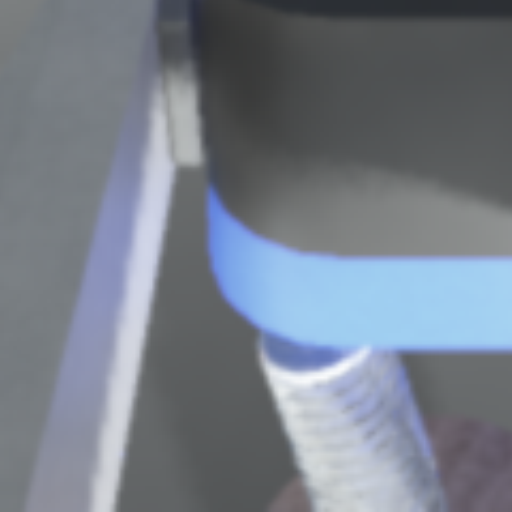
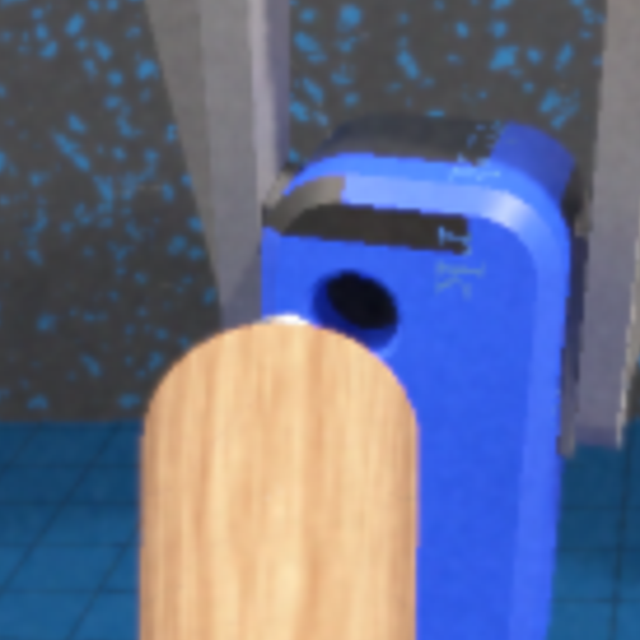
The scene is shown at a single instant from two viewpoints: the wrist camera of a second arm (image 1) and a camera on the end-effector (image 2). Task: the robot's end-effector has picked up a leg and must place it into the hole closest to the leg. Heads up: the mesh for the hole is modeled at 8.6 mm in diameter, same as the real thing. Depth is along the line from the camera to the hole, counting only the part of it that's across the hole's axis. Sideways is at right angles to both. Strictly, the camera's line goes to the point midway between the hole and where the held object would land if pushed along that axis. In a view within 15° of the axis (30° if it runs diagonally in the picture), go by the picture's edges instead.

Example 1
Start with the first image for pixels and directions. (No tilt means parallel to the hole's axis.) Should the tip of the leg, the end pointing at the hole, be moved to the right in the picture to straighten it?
Yes

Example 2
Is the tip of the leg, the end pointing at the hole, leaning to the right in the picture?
No

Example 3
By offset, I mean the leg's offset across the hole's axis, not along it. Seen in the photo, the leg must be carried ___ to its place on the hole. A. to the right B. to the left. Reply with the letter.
A
